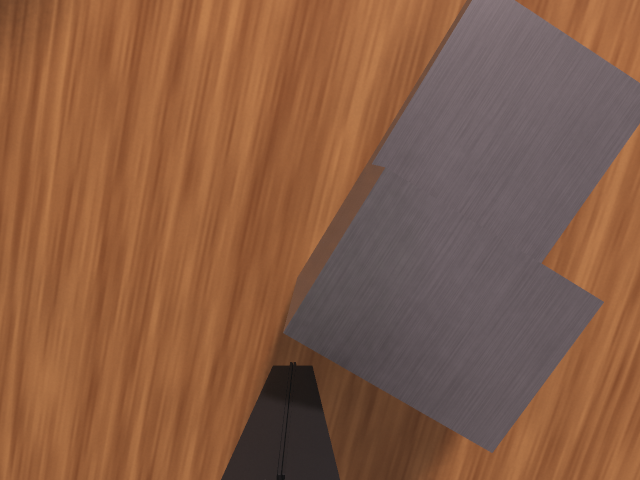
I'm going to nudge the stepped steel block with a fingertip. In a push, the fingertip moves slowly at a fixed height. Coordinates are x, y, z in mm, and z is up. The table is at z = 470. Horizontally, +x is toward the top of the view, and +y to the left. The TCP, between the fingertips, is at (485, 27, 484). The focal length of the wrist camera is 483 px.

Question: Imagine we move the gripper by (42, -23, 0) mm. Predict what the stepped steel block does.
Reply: It slides, and turns clockwise by about 20° (seen from above).

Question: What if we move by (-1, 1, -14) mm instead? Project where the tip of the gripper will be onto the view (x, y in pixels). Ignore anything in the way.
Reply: (295, 368)
